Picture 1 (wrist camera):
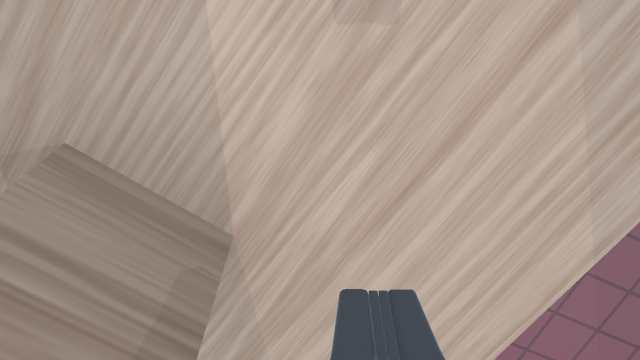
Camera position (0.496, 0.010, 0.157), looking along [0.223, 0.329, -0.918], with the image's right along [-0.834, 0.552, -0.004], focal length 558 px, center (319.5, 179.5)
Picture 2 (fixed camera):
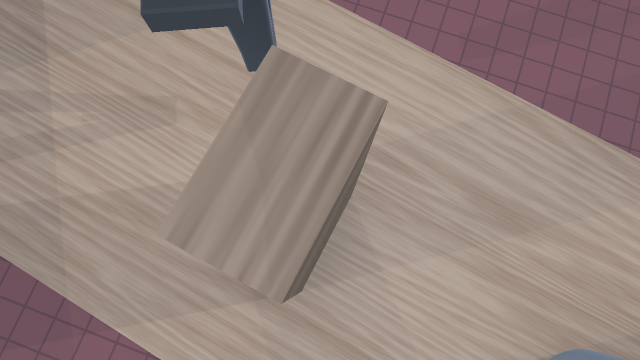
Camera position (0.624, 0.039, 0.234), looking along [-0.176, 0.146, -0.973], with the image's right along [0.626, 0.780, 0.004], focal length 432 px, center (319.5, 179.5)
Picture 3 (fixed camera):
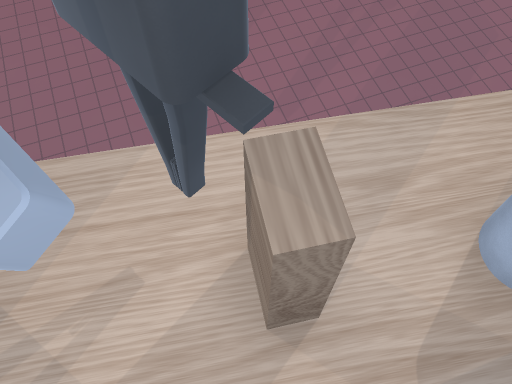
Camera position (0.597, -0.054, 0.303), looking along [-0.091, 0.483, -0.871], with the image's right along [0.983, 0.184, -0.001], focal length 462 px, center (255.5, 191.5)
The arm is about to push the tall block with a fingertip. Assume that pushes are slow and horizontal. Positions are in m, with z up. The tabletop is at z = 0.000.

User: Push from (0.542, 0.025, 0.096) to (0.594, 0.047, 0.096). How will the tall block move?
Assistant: It starts to tip over.

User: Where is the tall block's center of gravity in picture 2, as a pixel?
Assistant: (291, 207)
